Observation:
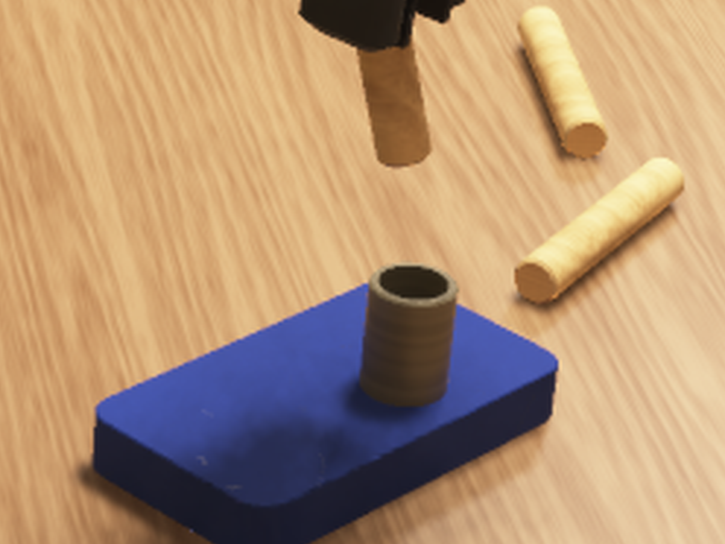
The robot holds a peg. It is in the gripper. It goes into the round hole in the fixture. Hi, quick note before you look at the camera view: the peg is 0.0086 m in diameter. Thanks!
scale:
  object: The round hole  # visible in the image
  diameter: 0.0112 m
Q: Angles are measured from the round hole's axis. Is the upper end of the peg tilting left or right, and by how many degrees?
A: Left, 15 degrees
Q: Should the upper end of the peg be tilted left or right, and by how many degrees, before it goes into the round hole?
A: Right, 15 degrees
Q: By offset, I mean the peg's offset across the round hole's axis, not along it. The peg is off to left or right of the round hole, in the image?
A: Left
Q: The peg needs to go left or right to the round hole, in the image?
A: Right
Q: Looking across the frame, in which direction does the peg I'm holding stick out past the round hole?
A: To the left.
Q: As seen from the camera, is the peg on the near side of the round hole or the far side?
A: near
